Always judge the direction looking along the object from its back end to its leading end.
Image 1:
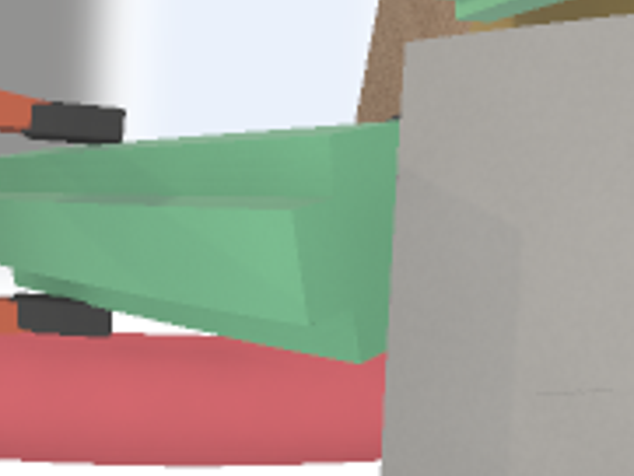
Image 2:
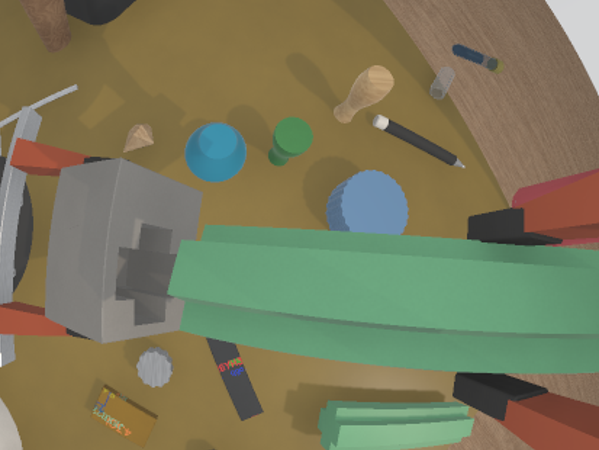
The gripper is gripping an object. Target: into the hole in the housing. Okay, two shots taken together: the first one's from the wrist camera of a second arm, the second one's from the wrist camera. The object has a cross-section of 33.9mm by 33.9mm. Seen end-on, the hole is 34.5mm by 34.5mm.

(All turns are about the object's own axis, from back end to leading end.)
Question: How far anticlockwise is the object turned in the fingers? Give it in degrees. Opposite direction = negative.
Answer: -16
